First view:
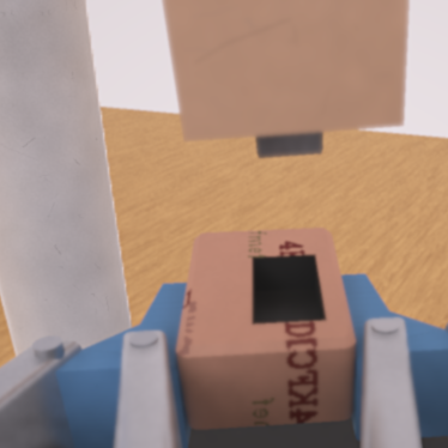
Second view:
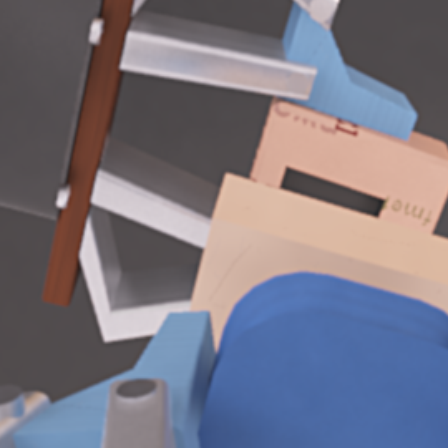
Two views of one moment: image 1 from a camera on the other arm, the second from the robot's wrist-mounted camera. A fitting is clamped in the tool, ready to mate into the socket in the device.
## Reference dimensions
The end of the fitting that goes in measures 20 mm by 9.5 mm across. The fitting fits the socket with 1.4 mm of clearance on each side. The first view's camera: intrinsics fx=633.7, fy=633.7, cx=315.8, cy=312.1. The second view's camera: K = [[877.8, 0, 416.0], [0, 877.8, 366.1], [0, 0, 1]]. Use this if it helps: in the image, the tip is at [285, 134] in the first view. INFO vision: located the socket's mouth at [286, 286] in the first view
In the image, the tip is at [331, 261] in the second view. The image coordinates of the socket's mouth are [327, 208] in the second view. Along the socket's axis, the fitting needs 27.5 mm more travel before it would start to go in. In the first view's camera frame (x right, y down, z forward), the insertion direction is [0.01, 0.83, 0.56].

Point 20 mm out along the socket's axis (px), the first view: [282, 181]
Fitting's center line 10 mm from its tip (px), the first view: [281, 68]
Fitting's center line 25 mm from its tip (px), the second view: [334, 316]
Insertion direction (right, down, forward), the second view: [-0.09, -0.49, 0.86]
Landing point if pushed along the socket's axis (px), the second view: [330, 213]
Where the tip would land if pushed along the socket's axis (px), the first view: [290, 283]
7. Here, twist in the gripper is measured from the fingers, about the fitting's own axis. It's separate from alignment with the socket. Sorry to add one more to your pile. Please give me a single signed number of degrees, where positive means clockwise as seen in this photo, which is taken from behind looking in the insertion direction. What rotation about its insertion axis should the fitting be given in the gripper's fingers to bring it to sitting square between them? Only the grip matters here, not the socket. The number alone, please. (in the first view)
-20
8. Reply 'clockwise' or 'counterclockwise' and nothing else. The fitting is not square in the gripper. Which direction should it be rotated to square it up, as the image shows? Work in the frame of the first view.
counterclockwise
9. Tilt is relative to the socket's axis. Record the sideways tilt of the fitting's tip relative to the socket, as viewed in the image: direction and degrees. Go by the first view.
Right, 2°
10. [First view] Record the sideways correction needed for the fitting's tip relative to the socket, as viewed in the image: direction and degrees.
Left, 2°
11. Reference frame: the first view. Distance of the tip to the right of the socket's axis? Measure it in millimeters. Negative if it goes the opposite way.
1
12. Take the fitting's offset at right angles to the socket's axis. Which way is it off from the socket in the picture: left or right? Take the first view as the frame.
Right
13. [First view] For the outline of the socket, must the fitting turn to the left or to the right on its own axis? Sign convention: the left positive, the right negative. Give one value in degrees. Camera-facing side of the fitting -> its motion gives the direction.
2
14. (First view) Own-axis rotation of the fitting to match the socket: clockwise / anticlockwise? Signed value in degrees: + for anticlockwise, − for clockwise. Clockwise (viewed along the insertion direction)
-2
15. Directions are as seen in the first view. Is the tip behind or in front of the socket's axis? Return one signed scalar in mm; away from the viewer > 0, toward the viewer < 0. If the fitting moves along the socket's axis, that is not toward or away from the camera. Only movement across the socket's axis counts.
1
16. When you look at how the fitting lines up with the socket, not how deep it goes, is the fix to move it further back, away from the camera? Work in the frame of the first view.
No
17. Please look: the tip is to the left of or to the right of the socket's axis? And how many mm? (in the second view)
1 mm right
